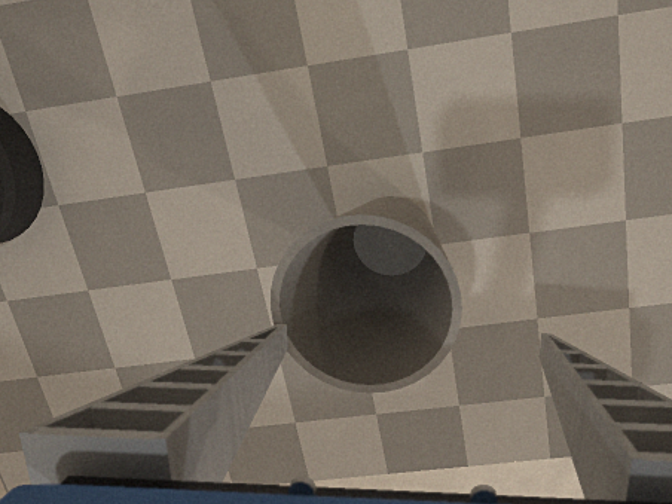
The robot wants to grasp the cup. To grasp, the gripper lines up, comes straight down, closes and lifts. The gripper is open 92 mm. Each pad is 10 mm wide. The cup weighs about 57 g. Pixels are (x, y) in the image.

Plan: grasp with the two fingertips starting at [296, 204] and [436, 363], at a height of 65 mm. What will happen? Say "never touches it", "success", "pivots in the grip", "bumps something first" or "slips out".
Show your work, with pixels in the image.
Way in: clear.
The fingers overlap it by 26 mm from their tips.
Width at the pads: 69 mm
Once gripped, the pads press on it head-on.
Weight: about 57 g
Center of mass: [381, 264], 4 mm horizontally from the middle of where it's gripped
The pads can hold that.
Answer: success
